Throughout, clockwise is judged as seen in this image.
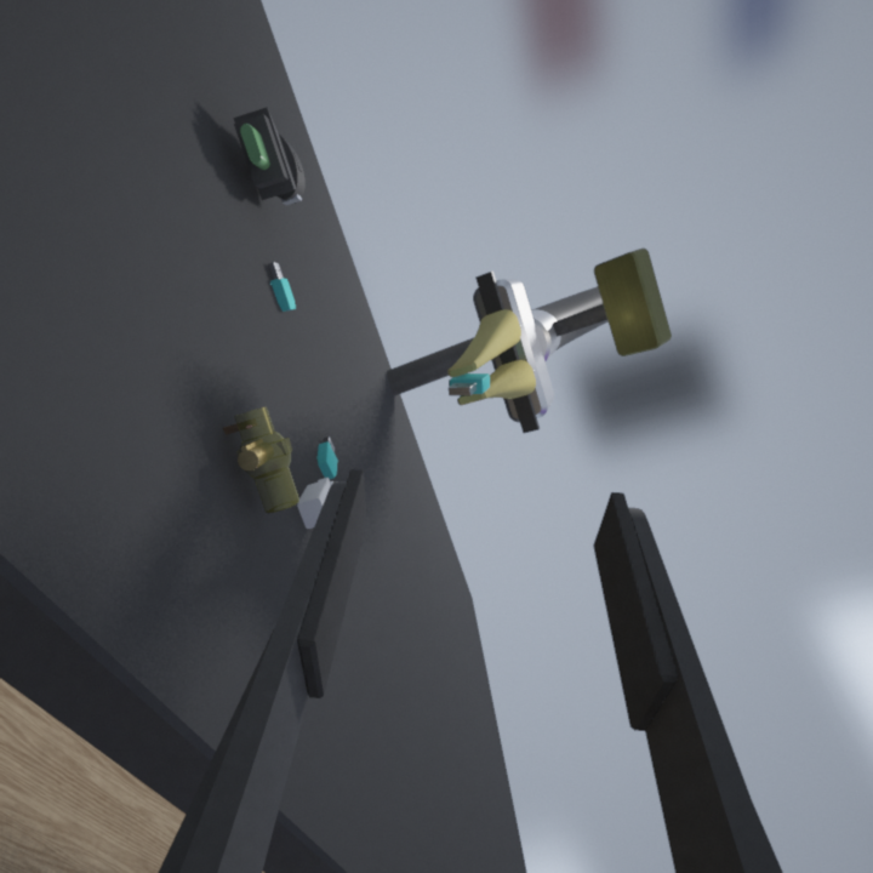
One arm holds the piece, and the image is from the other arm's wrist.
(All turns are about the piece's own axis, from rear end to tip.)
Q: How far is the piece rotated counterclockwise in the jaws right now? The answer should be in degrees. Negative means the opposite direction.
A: -15

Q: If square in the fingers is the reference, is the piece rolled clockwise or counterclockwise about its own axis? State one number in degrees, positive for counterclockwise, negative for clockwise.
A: -15
